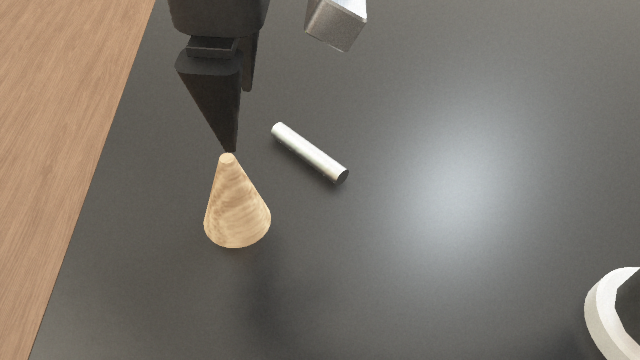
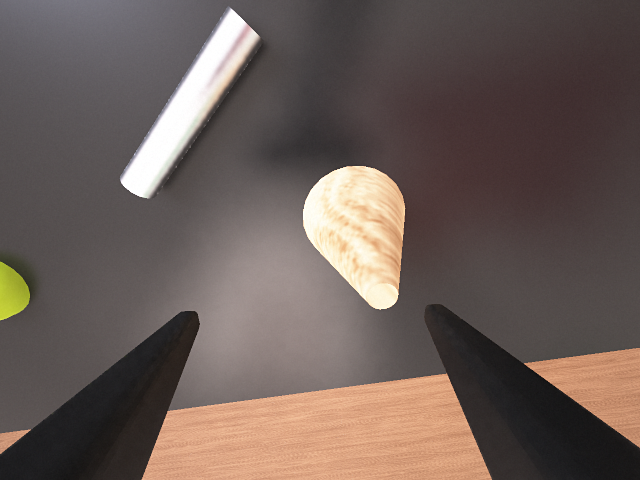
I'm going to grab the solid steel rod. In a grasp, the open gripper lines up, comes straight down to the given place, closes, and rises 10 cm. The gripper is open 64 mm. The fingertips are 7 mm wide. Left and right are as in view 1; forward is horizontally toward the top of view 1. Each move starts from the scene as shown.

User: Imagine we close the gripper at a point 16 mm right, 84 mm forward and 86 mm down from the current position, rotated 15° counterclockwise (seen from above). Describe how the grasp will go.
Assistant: A finger catches its edge, and pushes it aside.

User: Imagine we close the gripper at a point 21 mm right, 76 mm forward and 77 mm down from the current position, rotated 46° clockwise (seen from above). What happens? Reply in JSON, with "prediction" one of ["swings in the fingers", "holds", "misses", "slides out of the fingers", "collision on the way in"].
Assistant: {"prediction": "slides out of the fingers"}

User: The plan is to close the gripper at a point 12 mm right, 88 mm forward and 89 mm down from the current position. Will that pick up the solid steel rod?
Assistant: No

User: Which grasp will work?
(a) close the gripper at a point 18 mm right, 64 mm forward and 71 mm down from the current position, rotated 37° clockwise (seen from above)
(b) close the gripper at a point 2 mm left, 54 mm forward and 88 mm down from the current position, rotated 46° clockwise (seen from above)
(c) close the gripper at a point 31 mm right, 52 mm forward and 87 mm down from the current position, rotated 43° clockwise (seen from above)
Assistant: (c)

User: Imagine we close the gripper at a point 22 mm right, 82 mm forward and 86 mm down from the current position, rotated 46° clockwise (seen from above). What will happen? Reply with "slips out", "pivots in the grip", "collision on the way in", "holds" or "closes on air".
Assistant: holds

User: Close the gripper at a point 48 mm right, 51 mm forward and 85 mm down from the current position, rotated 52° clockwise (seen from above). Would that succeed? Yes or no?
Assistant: Yes

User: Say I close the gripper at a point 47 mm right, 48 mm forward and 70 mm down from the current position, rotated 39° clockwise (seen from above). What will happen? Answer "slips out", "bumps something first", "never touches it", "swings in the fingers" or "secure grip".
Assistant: never touches it

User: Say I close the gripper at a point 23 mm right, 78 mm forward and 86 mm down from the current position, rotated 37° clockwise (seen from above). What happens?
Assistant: It's held firmly, and lifts cleanly.

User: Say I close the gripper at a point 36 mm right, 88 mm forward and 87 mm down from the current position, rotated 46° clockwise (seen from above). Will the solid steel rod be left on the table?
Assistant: No

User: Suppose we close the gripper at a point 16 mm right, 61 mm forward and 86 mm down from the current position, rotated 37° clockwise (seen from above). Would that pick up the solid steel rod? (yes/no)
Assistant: yes

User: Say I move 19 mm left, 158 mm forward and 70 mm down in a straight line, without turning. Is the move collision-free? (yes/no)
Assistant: yes
